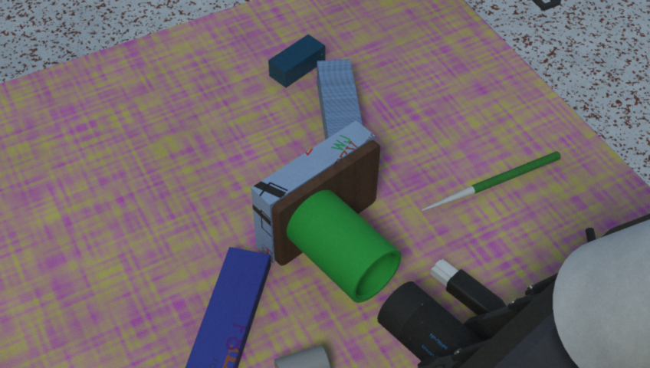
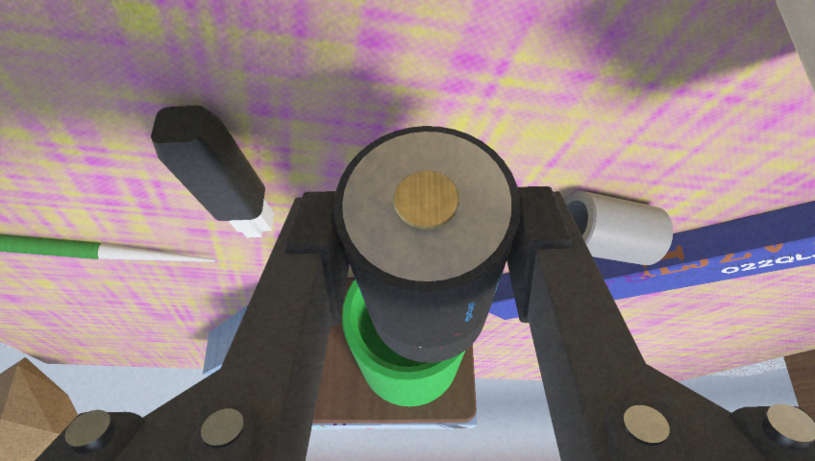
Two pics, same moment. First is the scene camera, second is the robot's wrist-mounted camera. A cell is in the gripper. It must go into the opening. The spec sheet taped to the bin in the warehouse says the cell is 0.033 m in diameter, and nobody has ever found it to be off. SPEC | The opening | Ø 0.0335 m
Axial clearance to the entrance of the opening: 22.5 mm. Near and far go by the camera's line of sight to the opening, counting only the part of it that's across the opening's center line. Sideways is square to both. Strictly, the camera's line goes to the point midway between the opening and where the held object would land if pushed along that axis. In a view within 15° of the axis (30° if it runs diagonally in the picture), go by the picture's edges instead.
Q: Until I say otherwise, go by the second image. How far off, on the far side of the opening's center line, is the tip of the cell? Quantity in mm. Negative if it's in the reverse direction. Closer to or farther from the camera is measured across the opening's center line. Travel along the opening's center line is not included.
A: -3.6
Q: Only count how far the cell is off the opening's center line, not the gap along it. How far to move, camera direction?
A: 3.6 mm away from the camera.
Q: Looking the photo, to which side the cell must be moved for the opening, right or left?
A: Left
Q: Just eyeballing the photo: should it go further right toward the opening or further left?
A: It should go further left.
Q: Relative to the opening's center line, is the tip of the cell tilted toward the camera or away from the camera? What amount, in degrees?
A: 0°
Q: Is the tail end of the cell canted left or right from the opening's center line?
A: Left
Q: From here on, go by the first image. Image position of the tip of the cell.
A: (395, 302)
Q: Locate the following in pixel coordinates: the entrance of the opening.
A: (377, 277)
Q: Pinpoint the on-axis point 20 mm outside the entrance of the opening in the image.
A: (399, 297)
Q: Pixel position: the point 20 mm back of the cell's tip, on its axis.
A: (419, 322)
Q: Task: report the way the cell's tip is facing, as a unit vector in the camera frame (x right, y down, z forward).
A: [-0.68, -0.57, 0.46]
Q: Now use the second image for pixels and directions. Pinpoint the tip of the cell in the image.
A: (428, 303)
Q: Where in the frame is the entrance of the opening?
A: (408, 313)
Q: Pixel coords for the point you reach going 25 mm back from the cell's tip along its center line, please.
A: (427, 272)
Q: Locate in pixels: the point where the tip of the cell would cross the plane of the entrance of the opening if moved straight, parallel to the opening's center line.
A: (426, 324)
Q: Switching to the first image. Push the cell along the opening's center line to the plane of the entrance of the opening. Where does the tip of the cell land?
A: (370, 278)
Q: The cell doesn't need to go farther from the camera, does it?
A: Yes, it does.
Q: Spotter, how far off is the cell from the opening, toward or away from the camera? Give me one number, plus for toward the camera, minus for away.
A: +6.0 mm
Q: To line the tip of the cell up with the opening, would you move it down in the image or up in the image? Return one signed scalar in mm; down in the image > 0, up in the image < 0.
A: -3.7
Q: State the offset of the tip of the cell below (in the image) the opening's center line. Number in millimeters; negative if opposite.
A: 3.7
